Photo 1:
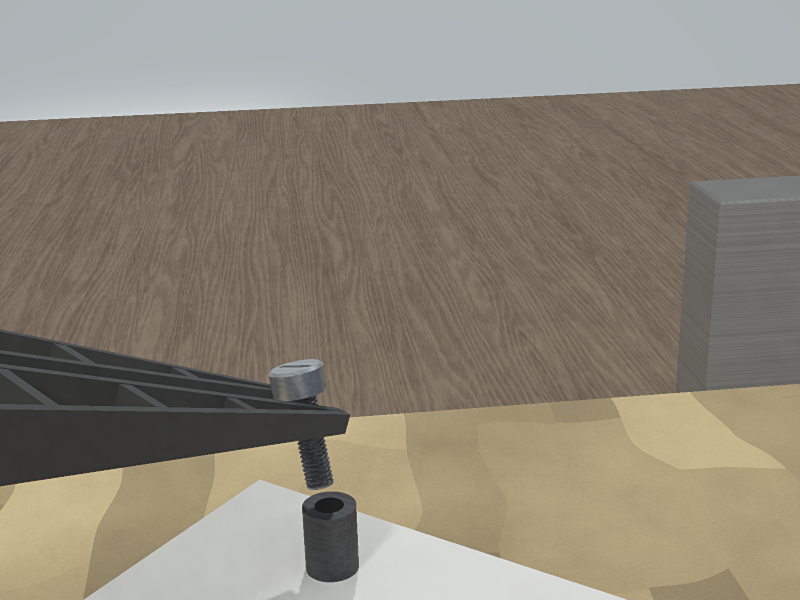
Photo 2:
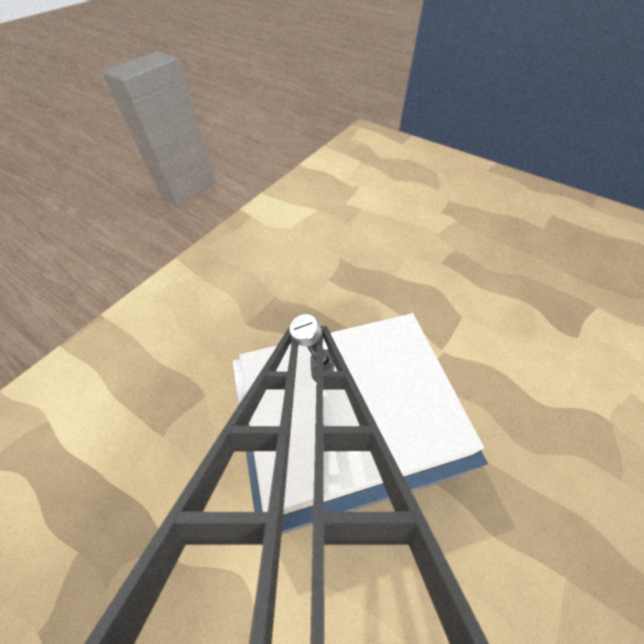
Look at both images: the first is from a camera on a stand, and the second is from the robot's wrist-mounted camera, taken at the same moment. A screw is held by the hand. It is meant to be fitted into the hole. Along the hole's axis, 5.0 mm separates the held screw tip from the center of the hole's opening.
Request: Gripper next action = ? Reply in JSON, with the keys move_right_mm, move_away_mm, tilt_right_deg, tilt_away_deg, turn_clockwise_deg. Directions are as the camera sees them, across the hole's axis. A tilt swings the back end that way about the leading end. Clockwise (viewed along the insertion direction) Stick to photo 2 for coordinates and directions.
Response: {"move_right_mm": 0.9, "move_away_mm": 1.3, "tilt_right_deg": 14, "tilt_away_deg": 0, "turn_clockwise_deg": 0}
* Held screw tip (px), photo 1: [320, 485]
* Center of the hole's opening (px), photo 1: [329, 505]
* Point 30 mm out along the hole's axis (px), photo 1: [322, 374]
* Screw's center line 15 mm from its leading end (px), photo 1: [305, 416]
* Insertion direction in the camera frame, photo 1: [0.03, 0.93, 0.35]
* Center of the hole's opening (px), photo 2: [322, 359]
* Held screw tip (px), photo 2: [320, 356]
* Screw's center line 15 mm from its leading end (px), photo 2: [311, 340]
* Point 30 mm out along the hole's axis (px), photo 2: [322, 323]
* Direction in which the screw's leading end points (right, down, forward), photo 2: [0.25, 0.54, 0.81]
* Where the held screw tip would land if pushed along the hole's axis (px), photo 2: [320, 362]
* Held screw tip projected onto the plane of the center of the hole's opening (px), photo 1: [321, 505]

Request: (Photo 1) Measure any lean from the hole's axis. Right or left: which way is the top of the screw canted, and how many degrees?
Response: Left, 8 degrees

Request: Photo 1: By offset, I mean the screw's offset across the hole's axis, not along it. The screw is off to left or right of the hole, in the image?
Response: Left

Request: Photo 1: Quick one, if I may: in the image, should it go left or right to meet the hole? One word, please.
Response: right
